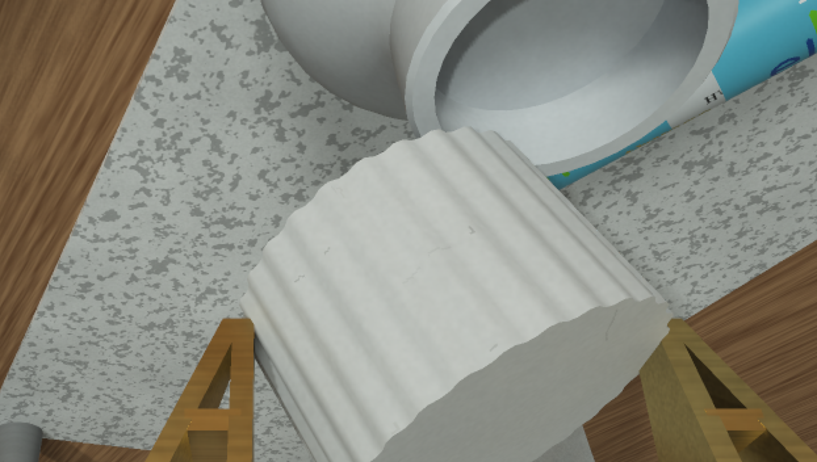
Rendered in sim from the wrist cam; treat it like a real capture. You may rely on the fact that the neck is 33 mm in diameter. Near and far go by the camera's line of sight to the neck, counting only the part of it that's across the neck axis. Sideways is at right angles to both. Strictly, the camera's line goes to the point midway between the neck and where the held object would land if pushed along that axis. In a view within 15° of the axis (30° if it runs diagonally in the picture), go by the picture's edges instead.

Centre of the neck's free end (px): (566, 72)
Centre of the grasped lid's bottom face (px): (385, 260)
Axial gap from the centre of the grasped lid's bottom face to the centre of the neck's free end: 7.0 mm
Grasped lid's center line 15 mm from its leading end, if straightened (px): (409, 370)
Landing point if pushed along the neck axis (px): (376, 215)

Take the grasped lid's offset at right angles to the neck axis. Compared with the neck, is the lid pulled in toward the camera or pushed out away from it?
Pushed out

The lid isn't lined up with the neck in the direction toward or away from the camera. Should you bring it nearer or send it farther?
Nearer

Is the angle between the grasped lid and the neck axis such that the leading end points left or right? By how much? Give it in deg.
20° left
